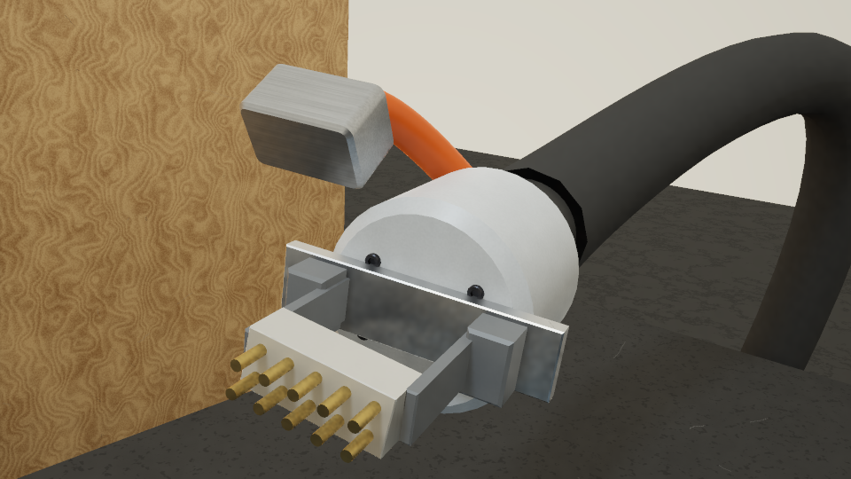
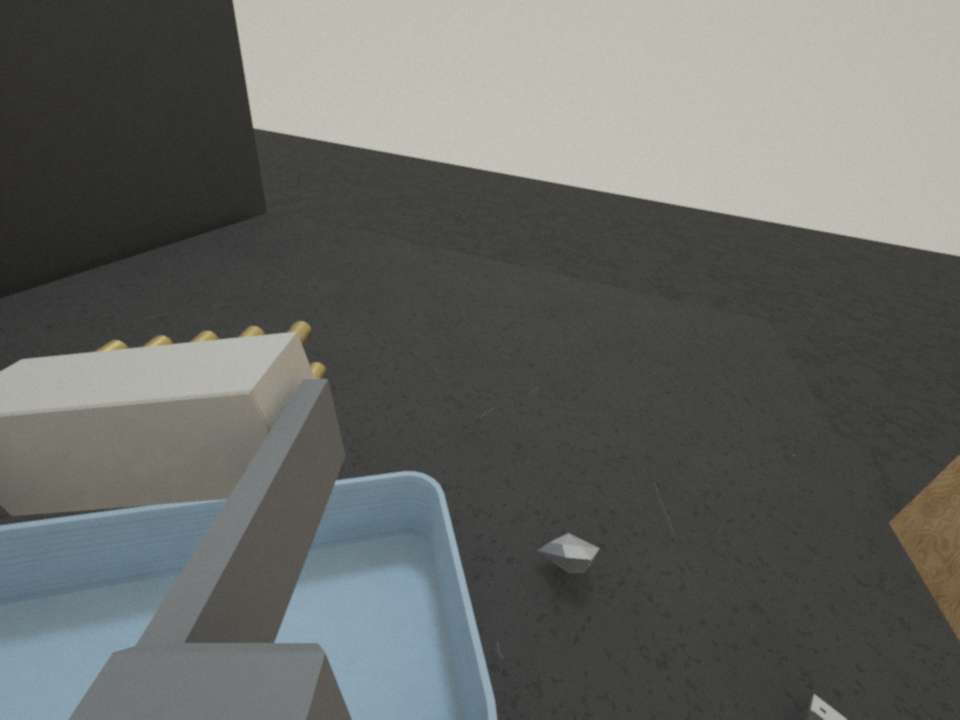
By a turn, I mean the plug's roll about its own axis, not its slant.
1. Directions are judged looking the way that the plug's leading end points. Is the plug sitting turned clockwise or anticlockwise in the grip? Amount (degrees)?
Anticlockwise, 6 degrees
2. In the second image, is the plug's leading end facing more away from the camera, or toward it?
Away
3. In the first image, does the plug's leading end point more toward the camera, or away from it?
Toward
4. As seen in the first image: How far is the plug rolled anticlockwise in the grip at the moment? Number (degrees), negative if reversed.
-6
